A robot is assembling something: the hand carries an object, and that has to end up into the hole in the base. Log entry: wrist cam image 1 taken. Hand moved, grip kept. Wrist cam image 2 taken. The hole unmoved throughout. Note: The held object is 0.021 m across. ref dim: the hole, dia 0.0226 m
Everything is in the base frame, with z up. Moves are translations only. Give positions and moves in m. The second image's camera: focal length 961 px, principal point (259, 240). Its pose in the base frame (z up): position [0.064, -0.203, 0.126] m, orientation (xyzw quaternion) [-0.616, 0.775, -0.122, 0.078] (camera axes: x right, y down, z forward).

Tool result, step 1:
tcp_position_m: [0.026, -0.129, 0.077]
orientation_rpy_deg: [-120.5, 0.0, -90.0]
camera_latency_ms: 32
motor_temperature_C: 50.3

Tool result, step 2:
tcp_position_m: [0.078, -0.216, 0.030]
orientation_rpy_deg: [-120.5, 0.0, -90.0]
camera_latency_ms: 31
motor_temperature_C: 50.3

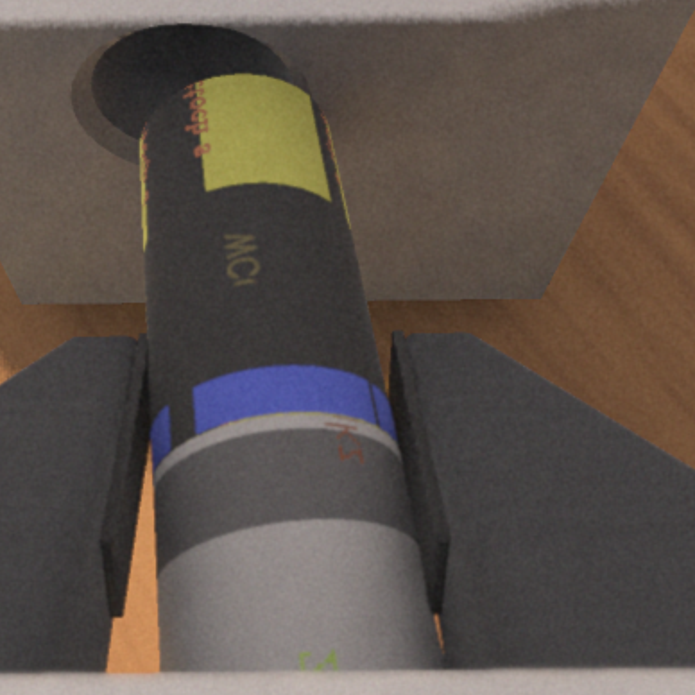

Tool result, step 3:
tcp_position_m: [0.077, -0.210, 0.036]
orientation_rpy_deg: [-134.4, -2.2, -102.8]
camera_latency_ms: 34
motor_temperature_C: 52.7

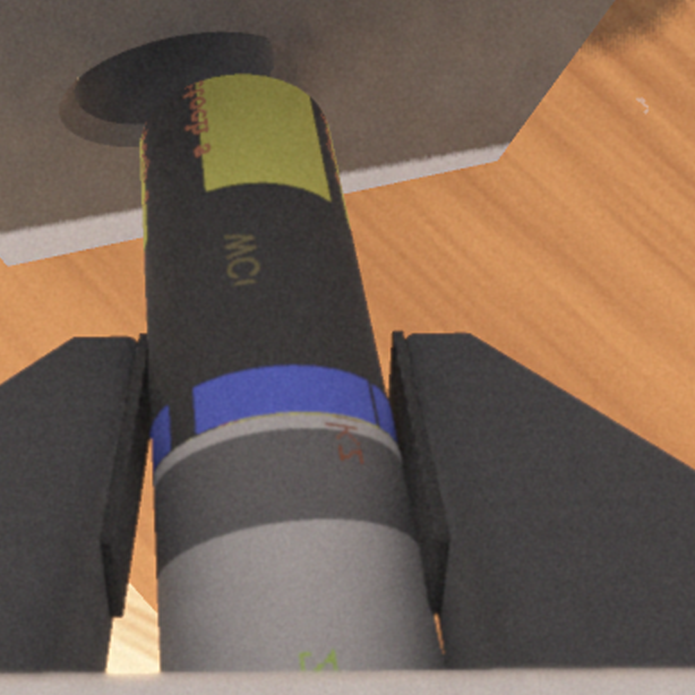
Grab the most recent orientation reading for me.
[-134.4, -2.2, -102.8]
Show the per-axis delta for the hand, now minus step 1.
[0.051, -0.081, -0.041]
